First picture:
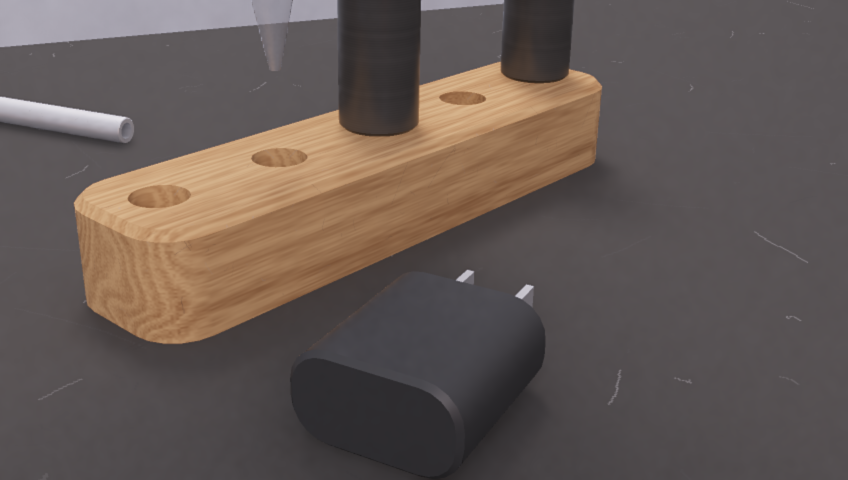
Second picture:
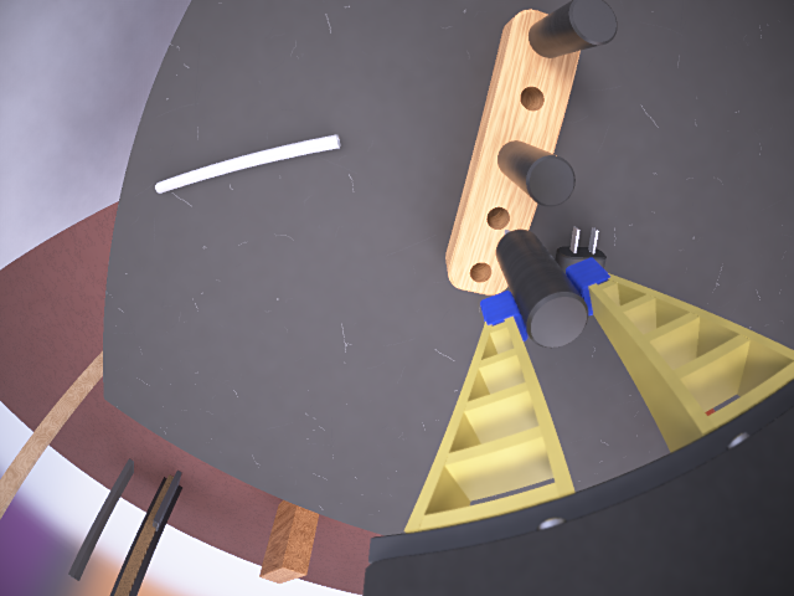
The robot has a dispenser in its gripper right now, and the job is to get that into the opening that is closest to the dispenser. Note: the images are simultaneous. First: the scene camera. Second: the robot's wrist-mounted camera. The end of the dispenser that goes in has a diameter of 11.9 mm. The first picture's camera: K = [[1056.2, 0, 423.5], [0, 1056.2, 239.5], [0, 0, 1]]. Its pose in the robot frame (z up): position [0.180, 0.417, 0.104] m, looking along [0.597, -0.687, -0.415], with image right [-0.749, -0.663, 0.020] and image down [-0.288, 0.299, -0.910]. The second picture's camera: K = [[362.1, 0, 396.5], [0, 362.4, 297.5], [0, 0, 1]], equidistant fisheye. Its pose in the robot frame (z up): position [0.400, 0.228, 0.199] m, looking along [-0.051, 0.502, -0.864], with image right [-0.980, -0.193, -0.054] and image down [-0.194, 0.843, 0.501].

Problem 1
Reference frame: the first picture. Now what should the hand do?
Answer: It's lined up and straight, so push it straight in.
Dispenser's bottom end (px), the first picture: (275, 69)
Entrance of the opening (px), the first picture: (279, 157)
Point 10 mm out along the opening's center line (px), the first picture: (277, 113)
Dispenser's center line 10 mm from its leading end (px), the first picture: (273, 22)
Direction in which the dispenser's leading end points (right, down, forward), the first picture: [-0.01, 0.91, 0.41]
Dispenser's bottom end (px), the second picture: (506, 231)
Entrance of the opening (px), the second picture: (498, 218)
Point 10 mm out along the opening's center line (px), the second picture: (502, 224)
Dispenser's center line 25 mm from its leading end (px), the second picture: (519, 253)
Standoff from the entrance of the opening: 20 mm
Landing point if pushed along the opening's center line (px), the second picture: (498, 218)
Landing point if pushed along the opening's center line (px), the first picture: (278, 157)
